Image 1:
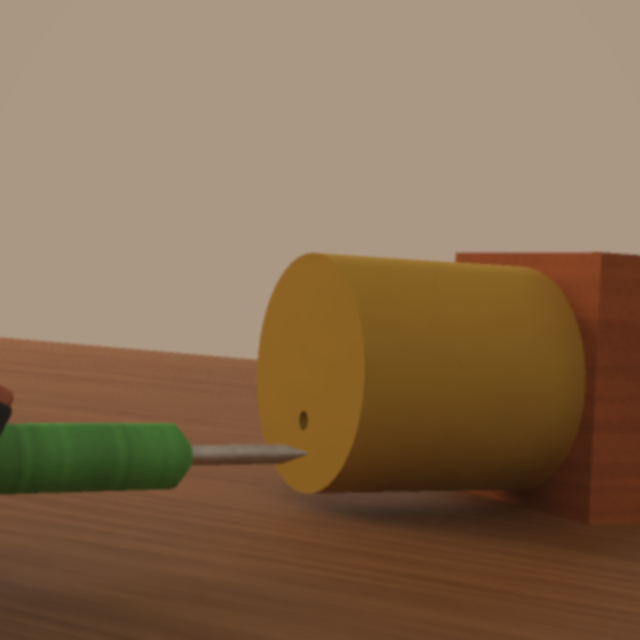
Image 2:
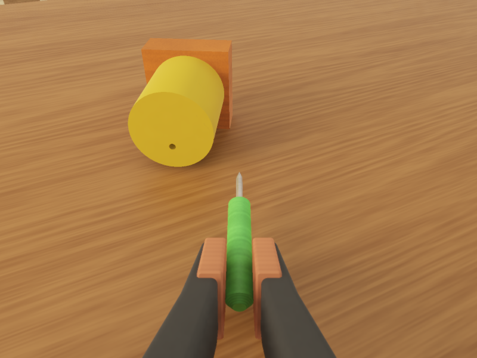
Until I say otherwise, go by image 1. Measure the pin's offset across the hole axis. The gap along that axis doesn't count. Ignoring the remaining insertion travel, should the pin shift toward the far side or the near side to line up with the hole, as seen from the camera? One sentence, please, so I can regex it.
It should shift toward the far side.
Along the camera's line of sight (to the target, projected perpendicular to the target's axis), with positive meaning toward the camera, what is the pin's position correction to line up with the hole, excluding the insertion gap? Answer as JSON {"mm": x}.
{"mm": -28.4}
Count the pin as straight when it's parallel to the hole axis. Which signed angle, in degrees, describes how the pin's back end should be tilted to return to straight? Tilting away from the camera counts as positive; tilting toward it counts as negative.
+5°
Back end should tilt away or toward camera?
away
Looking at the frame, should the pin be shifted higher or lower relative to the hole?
Higher
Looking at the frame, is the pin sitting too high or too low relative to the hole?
Too low
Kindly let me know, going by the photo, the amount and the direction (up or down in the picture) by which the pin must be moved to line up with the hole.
Up, 4.3 mm
